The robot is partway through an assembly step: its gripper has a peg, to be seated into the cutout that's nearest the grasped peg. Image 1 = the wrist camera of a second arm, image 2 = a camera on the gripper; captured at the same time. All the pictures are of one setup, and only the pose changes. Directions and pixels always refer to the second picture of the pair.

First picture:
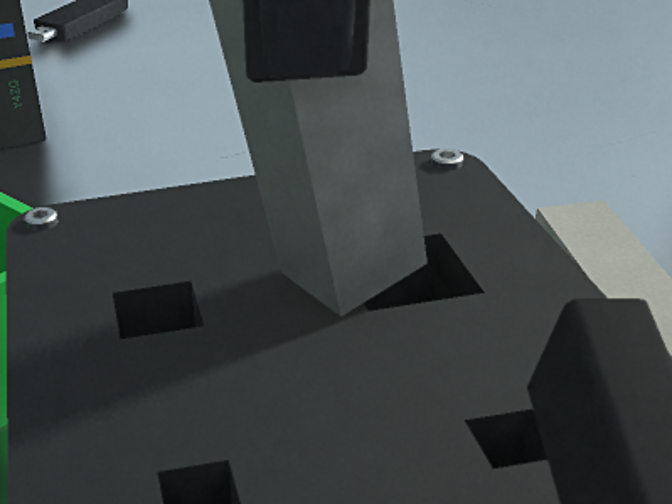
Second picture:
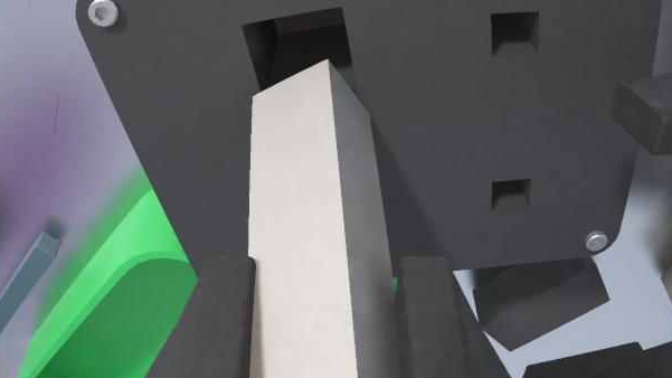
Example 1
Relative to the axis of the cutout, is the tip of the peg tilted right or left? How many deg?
left, 4.3°

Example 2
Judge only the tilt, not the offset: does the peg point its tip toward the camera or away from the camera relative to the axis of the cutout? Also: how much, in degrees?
toward, 11.2°

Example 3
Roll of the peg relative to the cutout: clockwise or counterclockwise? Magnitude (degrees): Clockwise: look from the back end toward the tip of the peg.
counterclockwise, 20.0°

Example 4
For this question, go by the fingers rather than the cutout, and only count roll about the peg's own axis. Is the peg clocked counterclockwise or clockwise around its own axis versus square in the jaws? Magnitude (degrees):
counterclockwise, 29.9°
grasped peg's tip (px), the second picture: (312, 104)
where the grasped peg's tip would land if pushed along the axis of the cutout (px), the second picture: (312, 99)

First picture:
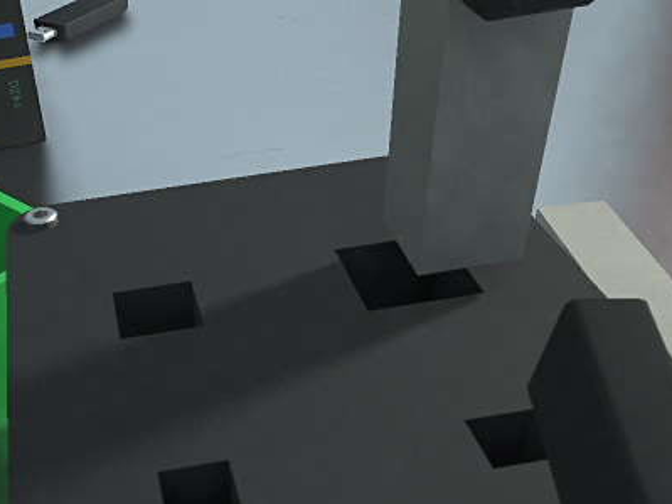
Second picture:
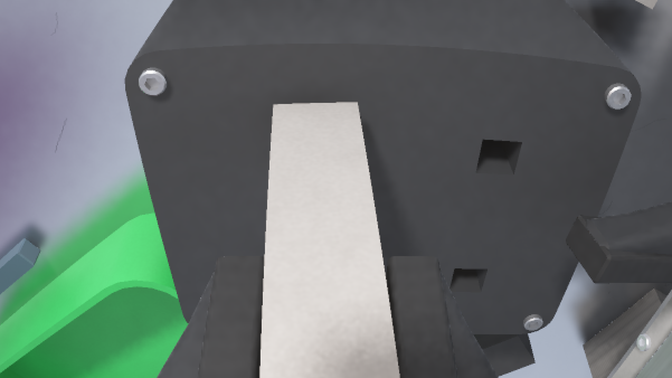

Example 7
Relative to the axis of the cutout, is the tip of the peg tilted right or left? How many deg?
left, 2.4°

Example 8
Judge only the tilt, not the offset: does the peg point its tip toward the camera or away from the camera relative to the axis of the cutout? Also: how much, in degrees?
toward, 0.1°

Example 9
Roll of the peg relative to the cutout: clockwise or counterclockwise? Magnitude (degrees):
counterclockwise, 0.2°

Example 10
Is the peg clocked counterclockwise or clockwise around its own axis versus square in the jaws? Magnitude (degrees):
0.0°
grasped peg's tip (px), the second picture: (315, 137)
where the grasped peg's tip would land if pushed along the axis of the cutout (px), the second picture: (316, 125)
